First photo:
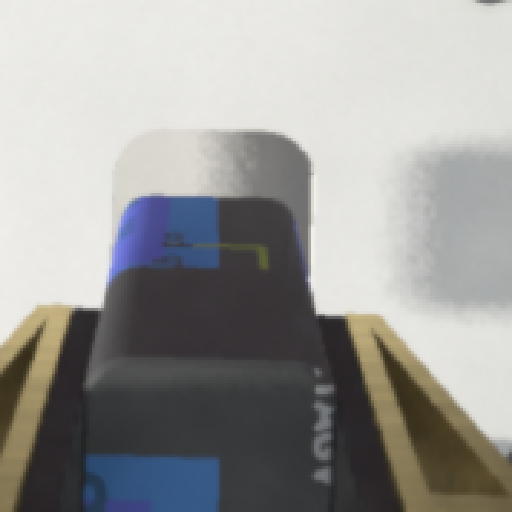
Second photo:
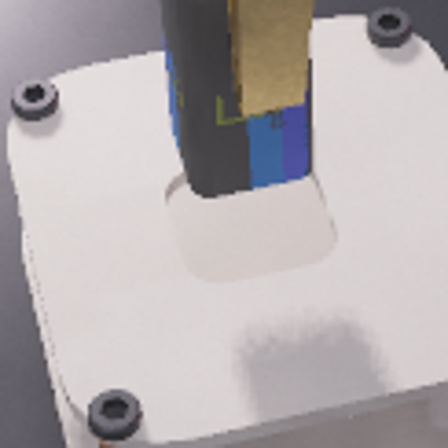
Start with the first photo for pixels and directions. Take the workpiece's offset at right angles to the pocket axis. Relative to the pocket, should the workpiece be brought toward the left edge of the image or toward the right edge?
It should be brought toward the right edge.
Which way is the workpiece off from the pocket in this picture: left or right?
left
